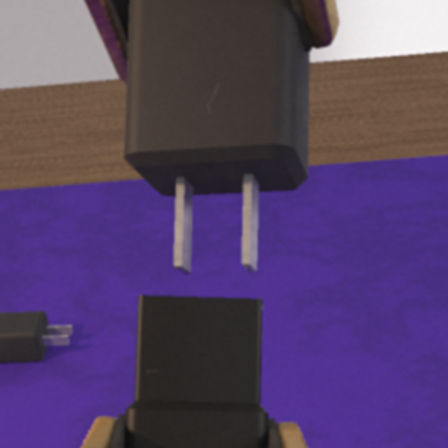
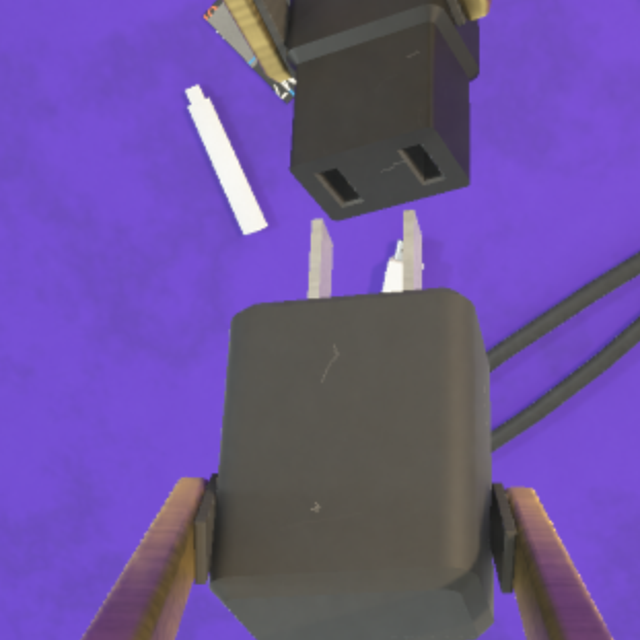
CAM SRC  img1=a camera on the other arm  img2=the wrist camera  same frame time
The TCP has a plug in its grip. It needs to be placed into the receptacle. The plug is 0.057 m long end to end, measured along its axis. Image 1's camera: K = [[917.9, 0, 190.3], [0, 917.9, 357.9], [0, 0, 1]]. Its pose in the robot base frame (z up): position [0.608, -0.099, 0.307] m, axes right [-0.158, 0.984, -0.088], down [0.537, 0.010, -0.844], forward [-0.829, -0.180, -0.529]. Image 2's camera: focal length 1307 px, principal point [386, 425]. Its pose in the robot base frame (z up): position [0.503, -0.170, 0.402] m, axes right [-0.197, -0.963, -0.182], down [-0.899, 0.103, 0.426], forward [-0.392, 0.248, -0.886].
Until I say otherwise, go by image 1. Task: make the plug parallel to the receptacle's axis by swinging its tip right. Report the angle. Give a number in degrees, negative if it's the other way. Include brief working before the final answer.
Tip at [215, 270]
50 mm back along its center line: [222, 11]
If it were straight, that would be at [222, 11]
The difference has a component of 0.0 px right
At about 5.26 px/mm, that's 0.0 / 5.26 = 0.0 mm
Its tail end leans asin(0.0 / 50) = 0° that way
=> 0
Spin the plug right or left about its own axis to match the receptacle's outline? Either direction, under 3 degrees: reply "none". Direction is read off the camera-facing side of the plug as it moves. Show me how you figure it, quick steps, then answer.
Across its tip, its midline runs from [178, 271] to [253, 269]
Matched to the receptacle, that would run from [176, 269] to [253, 271]
So it's rolled about 15° left
=> Right
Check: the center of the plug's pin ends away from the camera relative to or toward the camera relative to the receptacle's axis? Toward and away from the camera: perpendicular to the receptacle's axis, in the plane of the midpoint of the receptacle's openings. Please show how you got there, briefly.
Image 1: tip at [215, 270], receptacle at [200, 303]
Image 2: tip at [367, 226], receptacle at [380, 176]
Let g be the gap along the axis, d the offset away from image 1's camera, and s the offset to the right in image 1
s ≈ 2.6 mm
In image 1 it looks 6.1 mm out along the axis: 0.99 g - 0.17 d = 6.1
In image 2 it looks 6.7 mm out along the axis: 0.8 g + 0.54 d + 0.27 s = 6.7
Solving: g = 6.4 mm, d = 1.6 mm
=> Away
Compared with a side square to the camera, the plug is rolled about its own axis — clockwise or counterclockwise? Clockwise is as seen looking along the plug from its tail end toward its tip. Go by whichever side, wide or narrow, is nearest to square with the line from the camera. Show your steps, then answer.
Across its tip, its midline runs from [178, 271] to [253, 269]
Square to the camera, that would run from [176, 269] to [254, 271]
So it's rolled about 14° clockwise
=> Clockwise
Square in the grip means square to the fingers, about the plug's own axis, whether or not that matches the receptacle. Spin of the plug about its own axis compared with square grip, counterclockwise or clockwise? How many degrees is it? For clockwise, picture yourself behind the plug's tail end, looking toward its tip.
Counterclockwise, 13 degrees
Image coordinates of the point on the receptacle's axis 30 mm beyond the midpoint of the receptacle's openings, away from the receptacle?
[204, 143]
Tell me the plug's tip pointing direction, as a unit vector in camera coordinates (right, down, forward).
[-0.03, 0.99, -0.11]
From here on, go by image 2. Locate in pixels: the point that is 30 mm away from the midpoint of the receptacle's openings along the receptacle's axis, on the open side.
[375, 366]
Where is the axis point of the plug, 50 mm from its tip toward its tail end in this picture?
[357, 567]
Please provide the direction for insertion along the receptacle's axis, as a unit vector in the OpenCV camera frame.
[0.02, -0.90, 0.45]
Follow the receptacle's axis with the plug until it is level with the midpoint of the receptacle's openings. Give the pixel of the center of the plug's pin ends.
[368, 187]
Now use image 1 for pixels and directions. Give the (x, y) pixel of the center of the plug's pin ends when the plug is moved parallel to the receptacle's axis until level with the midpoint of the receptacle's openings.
[214, 305]
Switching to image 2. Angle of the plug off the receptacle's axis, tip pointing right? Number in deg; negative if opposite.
0
